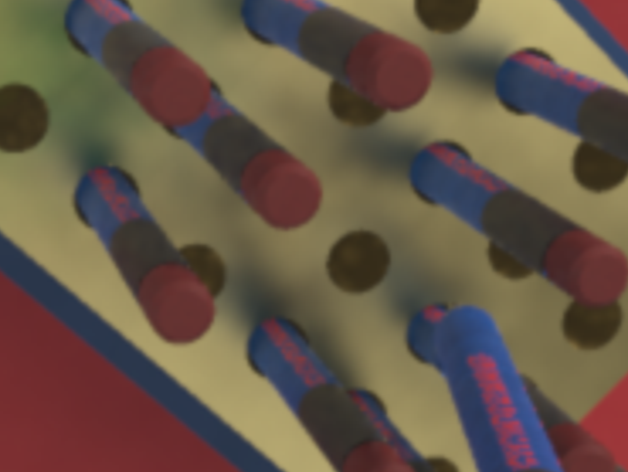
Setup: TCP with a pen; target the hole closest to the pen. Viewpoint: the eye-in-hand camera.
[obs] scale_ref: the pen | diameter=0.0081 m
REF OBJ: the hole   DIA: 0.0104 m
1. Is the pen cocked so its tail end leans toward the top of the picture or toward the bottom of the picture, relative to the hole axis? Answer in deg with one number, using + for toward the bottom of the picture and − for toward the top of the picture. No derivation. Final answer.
+1
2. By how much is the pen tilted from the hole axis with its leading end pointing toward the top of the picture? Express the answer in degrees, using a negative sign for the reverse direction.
+1
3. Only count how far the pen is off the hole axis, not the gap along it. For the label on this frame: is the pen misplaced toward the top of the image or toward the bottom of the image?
Top
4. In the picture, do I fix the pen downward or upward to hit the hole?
Fix it downward in the picture.
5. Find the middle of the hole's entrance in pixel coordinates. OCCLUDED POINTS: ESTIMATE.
(358, 262)
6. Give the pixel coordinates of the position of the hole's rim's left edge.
(326, 263)
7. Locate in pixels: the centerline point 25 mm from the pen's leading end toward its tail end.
(478, 368)
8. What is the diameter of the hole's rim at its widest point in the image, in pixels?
67 px
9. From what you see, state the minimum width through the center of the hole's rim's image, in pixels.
60 px
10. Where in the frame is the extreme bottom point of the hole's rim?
(356, 293)
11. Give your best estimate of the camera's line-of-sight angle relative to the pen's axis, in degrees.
20 degrees
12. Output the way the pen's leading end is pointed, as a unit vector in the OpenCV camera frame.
[0.06, -0.39, 0.92]
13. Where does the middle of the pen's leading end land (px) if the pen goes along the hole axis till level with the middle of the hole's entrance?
(362, 228)
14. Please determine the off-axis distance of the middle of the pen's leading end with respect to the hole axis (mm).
5.5 mm
